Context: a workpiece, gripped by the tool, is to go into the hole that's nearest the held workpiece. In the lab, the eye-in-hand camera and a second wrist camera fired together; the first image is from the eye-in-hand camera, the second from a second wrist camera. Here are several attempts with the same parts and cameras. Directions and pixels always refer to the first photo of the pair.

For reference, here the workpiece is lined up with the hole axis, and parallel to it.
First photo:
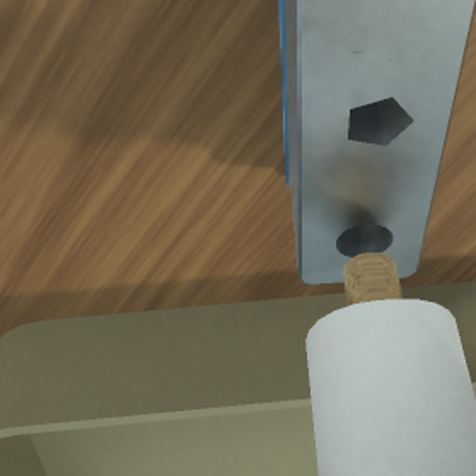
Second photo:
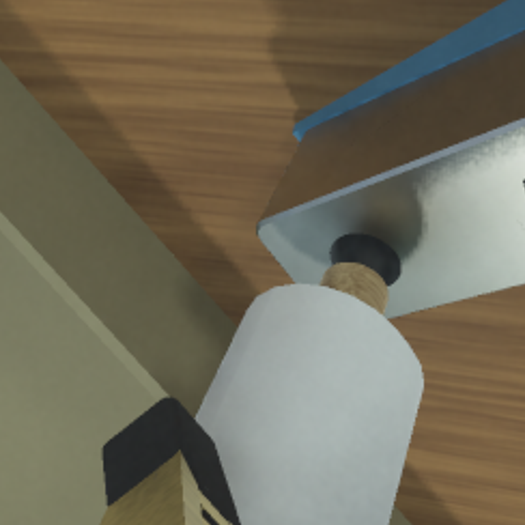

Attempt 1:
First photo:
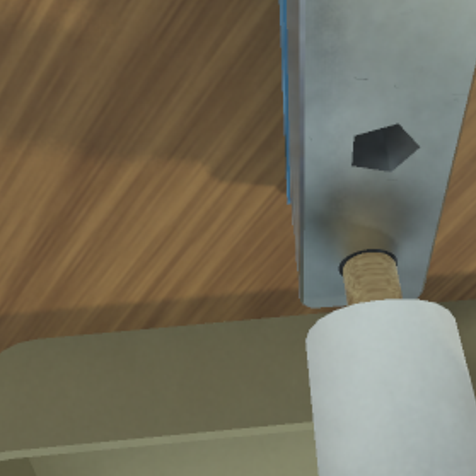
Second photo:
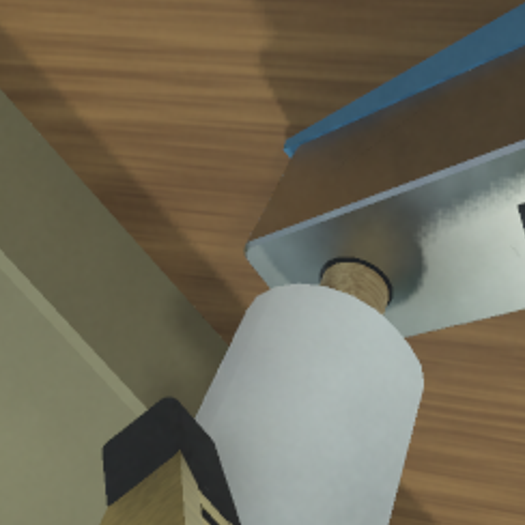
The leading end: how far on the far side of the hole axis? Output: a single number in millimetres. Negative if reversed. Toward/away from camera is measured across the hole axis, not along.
0
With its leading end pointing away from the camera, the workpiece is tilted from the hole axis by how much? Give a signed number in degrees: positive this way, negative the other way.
+0.1

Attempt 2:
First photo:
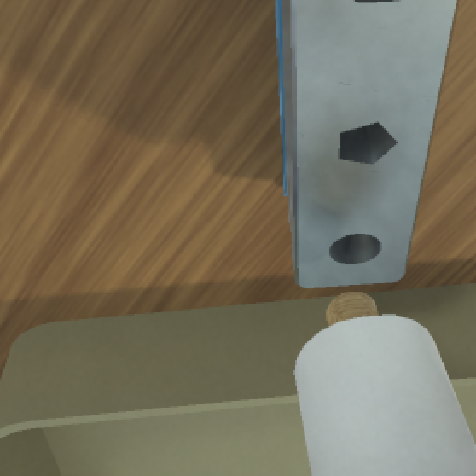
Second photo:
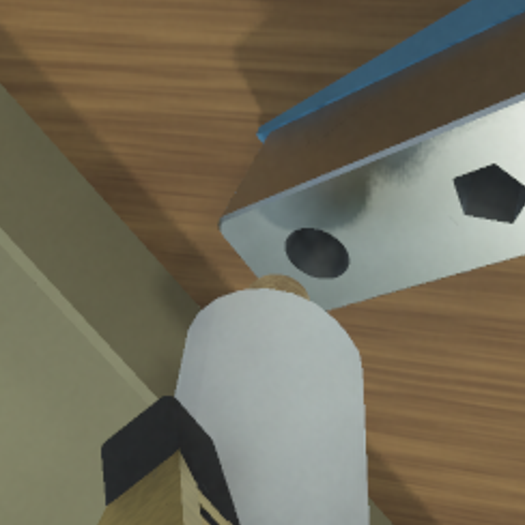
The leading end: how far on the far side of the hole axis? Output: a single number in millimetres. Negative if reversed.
+1
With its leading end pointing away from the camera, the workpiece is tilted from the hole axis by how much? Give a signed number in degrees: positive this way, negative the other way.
+15.6

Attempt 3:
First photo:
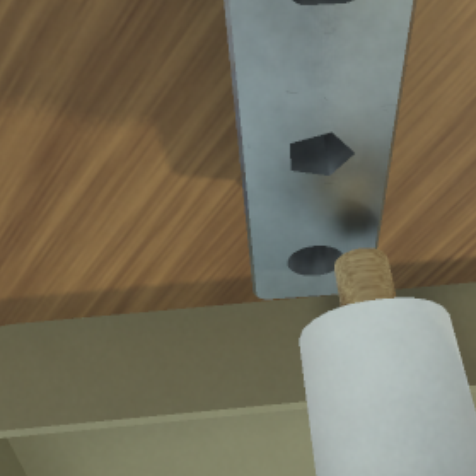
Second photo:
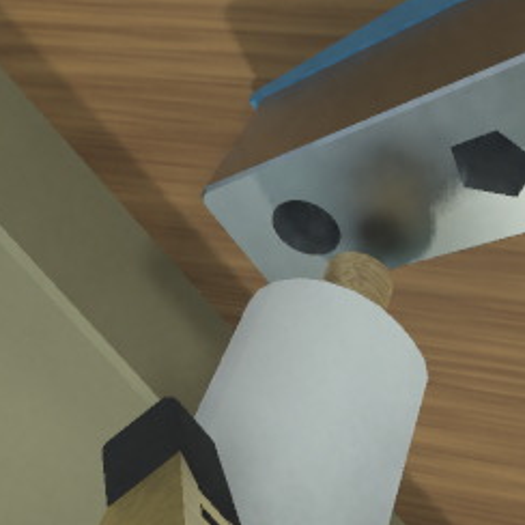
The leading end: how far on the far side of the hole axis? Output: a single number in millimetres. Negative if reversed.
-5
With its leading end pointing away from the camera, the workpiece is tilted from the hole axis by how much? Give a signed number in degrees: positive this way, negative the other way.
-0.4

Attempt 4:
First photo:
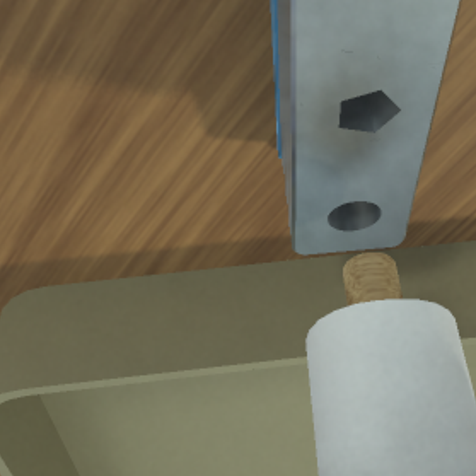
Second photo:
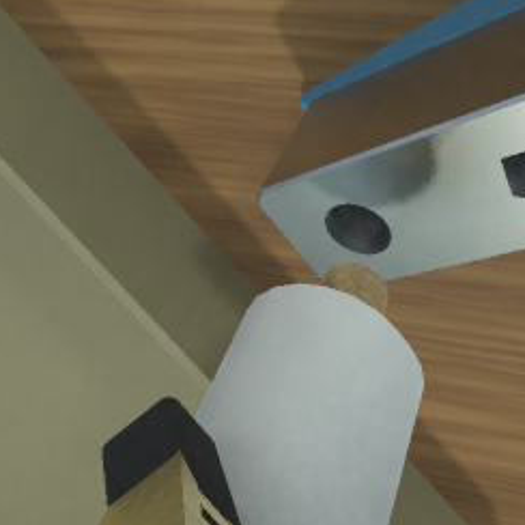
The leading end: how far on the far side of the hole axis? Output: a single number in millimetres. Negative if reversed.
-4
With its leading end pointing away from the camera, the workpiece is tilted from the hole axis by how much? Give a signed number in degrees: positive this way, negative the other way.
+4.9
